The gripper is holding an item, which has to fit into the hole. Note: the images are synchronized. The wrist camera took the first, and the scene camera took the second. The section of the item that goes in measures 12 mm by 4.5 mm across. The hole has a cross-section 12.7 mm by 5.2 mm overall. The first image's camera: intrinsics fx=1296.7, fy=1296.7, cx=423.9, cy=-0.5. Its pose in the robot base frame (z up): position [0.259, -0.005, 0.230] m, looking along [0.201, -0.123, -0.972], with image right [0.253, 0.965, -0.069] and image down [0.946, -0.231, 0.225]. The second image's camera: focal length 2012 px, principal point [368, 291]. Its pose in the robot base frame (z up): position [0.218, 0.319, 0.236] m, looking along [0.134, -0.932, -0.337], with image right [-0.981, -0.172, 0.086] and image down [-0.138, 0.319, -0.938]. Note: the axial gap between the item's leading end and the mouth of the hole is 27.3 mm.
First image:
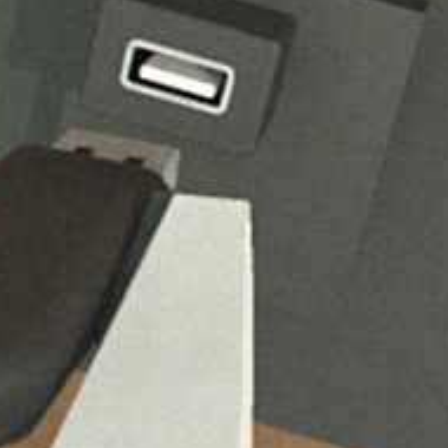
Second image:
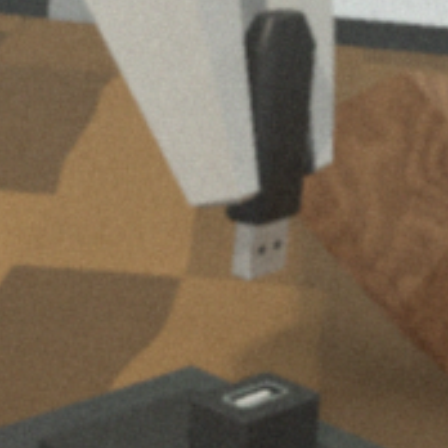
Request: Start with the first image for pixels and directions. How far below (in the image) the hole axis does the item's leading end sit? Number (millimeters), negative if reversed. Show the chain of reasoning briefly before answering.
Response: Leading end at [123, 157], hole at [177, 76]
Gap along the axis ≈ 27.3 mm
Pushed straight in, it lands at [186, 84]
Its miss has a component of 7.1 px down in the image
Scale that way ≈ 7.52 px/mm
Offset = 7.1 / 7.52 = 0.9 mm
So: 0.9
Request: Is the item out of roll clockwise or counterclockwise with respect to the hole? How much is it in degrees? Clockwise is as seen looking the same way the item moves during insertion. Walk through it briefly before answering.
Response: Across its leading end, its midline runs from [69, 146] to [177, 168]
Matched to the hole, that would run from [70, 141] to [176, 173]
So it's rolled about 6° counterclockwise
So: counterclockwise, 6°
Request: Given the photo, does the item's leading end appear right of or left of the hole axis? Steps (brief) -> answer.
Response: Leading end at [123, 157], hole at [177, 76]
Gap along the axis ≈ 27.3 mm
Pushed straight in, it lands at [186, 84]
Its miss has a component of 8.9 px right
Scale that way ≈ 7.7 px/mm
Offset = 8.9 / 7.7 = 1.2 mm
So: right
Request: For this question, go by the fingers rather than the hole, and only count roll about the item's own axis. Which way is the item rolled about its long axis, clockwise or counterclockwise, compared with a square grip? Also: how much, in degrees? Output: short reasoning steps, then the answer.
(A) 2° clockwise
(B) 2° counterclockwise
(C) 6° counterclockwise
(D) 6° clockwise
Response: Across its leading end, its midline runs from [69, 146] to [177, 168]
Square in the fingers, that would run from [69, 151] to [178, 162]
So it's rolled about 6° clockwise
So: D
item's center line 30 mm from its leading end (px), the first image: [15, 275]
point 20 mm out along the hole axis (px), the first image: [132, 126]
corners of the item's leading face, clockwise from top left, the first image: [71, 126], [180, 148], [175, 187], [67, 165]
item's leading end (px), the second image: [258, 271]
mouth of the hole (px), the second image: [256, 394]
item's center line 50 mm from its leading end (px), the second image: [279, 28]
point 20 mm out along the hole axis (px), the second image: [262, 304]
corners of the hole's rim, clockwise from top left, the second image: [225, 398], [268, 383], [286, 391], [244, 406]
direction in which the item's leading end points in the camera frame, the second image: [-0.10, 0.94, 0.33]
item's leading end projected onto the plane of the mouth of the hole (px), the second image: [249, 395]
